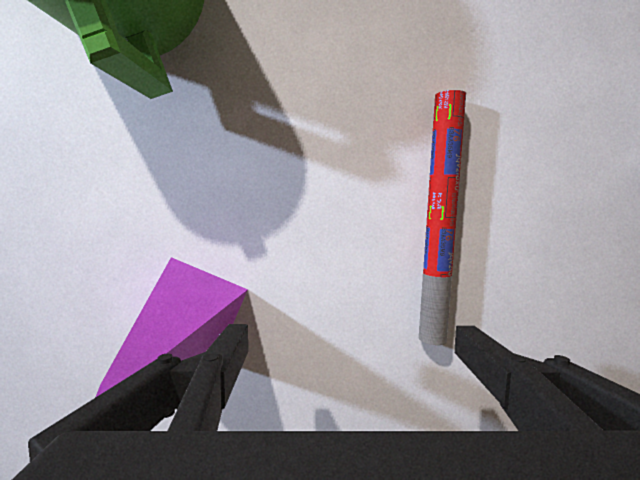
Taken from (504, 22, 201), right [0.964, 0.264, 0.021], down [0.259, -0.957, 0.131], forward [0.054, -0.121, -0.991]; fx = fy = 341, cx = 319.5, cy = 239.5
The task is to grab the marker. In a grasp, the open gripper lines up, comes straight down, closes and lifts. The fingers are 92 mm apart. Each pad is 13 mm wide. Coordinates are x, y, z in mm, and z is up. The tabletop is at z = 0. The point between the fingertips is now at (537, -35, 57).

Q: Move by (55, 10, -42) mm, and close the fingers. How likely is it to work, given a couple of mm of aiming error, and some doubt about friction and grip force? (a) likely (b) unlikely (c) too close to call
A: b

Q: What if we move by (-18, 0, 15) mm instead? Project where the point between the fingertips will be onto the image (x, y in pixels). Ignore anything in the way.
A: (314, 343)

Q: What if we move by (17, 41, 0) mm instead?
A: (416, 260)

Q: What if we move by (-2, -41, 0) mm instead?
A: (324, 420)

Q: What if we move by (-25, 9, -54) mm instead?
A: (305, 276)
